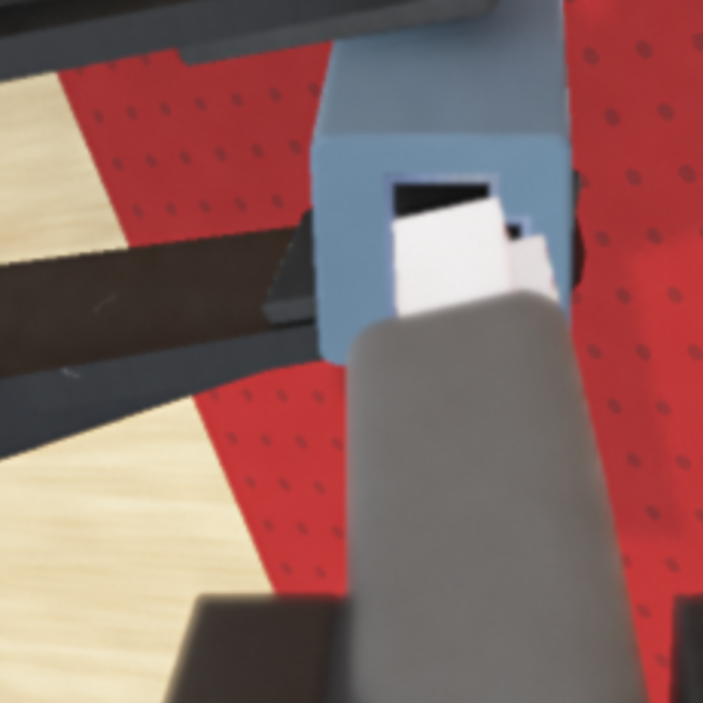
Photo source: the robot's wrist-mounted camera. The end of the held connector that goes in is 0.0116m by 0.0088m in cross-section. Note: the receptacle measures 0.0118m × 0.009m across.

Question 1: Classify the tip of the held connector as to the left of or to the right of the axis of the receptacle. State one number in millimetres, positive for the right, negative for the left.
+1.7
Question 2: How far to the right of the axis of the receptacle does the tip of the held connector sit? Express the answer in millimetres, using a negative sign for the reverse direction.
+1.7
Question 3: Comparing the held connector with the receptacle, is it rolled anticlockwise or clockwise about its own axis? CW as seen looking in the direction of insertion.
Anticlockwise
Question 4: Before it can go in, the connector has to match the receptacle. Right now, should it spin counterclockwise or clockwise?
clockwise
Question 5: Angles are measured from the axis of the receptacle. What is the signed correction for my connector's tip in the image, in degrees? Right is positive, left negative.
4°
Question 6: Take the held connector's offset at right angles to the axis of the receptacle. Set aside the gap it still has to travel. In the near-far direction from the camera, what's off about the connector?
It's too near the camera.
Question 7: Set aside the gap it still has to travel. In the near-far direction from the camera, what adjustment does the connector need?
Move it farther from the camera.
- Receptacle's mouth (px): [442, 255]
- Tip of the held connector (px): [465, 285]
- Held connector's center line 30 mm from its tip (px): [499, 605]
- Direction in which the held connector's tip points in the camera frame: [-0.08, -0.38, 0.92]
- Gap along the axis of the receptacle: 11.8 mm
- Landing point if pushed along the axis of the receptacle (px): [469, 196]
